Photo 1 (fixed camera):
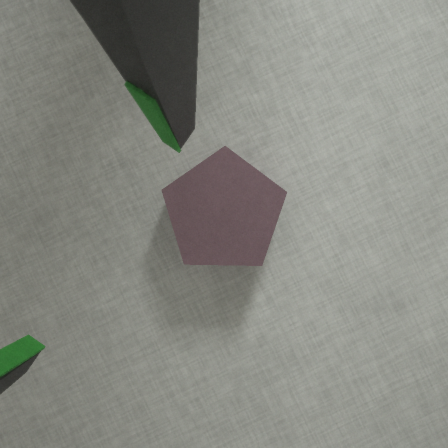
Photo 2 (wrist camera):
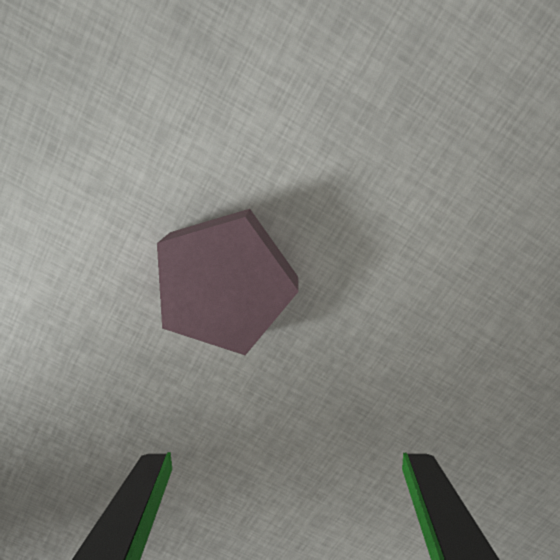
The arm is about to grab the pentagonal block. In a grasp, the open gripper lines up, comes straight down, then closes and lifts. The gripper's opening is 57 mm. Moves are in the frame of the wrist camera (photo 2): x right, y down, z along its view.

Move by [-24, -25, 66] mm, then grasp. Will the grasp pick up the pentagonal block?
No.

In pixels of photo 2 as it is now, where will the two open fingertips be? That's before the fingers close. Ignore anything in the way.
[151, 331] and [295, 330]

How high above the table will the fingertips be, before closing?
30 mm
